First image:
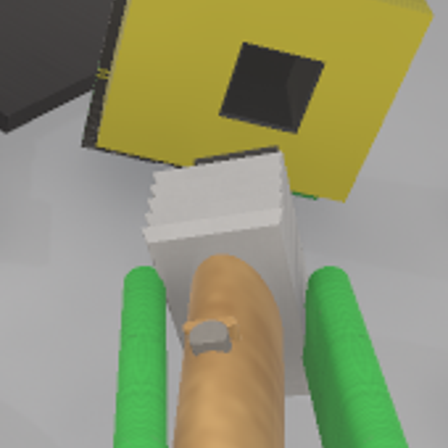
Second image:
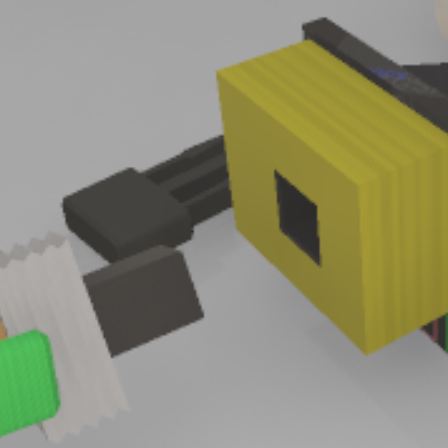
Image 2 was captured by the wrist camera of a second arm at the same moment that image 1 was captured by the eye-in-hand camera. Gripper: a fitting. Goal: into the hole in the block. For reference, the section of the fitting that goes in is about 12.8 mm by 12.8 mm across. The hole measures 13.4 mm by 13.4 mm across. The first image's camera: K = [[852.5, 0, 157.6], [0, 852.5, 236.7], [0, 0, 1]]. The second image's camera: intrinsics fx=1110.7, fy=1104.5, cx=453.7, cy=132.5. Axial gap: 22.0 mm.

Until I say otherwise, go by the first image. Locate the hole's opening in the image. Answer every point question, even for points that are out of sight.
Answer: (270, 89)

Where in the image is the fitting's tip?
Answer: (244, 184)

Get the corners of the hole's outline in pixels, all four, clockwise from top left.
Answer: (245, 45), (321, 64), (294, 130), (222, 113)

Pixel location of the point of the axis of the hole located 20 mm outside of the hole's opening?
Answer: (280, 151)

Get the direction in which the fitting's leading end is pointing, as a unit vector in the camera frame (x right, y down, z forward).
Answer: [0.11, -0.62, 0.78]

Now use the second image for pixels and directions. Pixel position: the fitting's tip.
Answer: (183, 279)

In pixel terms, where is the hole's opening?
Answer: (297, 218)

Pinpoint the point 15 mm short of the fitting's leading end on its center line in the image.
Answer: (102, 313)

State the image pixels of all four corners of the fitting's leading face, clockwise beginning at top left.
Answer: (163, 245), (182, 251), (204, 315), (185, 306)

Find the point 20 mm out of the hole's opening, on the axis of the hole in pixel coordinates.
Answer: (200, 260)

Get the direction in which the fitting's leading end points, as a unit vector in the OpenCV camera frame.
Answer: [0.82, -0.32, 0.47]

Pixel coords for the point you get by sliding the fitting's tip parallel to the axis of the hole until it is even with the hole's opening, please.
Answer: (288, 233)

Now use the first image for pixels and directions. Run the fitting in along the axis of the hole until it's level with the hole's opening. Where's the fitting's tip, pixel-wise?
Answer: (238, 113)

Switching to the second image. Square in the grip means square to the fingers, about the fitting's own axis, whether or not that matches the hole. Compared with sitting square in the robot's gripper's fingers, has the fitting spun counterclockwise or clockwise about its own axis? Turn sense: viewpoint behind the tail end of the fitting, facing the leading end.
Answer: counterclockwise

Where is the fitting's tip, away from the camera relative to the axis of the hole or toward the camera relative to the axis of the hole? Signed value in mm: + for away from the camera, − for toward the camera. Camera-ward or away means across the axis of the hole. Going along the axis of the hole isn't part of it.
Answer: 6.9

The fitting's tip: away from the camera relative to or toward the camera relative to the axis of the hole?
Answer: away

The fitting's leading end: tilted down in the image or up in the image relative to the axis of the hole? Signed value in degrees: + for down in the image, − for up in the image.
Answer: 2

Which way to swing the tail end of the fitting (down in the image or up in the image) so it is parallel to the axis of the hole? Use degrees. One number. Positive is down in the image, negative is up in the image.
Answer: 2

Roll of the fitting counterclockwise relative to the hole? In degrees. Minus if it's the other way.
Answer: 29

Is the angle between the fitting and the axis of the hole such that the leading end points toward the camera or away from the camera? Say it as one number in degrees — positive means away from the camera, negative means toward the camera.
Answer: -4

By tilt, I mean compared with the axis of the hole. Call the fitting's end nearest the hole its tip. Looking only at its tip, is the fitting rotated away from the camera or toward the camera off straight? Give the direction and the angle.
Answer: Toward the camera, 4°

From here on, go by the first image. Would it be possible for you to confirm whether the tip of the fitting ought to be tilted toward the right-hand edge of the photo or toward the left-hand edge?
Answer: It ought to be tilted toward the left-hand edge.

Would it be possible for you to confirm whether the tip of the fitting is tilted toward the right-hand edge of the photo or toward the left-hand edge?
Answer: It is tilted toward the right-hand edge.
